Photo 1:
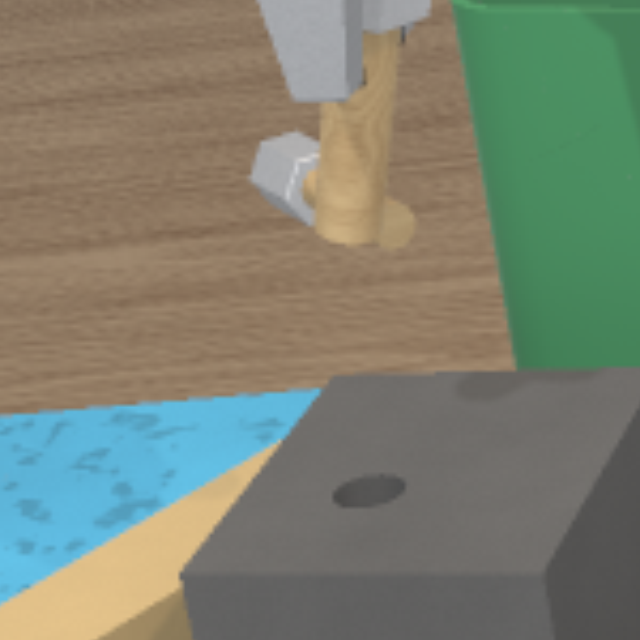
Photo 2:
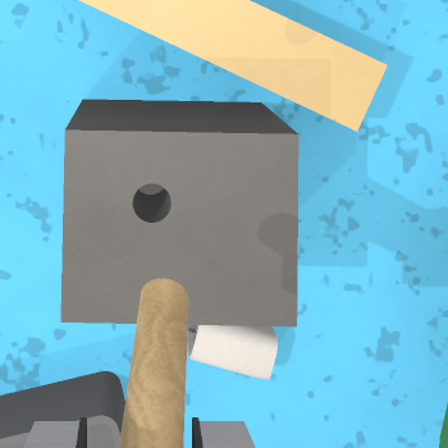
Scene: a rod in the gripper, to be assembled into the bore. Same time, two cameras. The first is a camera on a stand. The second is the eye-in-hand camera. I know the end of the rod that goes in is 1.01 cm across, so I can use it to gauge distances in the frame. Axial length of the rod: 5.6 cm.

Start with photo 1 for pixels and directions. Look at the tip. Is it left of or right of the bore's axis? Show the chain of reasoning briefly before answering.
Tip at (348, 225), bore at (369, 491)
Gap along the axis ≈ 41.2 mm
Pushed straight in, it lands at (397, 485)
Its miss has a component of 29.3 px right
Scale that way ≈ 6.83 px/mm
Offset = 29.3 / 6.83 = 4.3 mm
=> Right
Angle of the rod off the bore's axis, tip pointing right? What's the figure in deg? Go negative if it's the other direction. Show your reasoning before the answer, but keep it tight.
Tip at (348, 225)
30 mm back along its center line: (363, 41)
If it were straight, that would be at (310, 27)
The difference has a component of 48.7 px right
At about 7.2 px/mm, that's 48.7 / 7.2 = 6.8 mm
Its tail end leans asin(6.8 / 30) = 13° that way, so its tip points left
=> -13
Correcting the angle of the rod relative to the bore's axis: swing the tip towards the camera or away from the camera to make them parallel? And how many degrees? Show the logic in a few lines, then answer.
If it were straight, the rod would be seen about 70° from end-on
It's seen about 58° from end-on
Its tail end leans 70 - 58 = 12° towards the camera, so its tip points away from the camera
=> Towards, 12°
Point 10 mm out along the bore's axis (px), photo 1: (357, 429)
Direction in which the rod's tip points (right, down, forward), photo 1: [-0.06, 0.86, 0.50]
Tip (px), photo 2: (164, 298)
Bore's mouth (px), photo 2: (151, 203)
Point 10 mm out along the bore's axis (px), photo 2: (152, 217)
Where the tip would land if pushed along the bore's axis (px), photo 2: (158, 217)
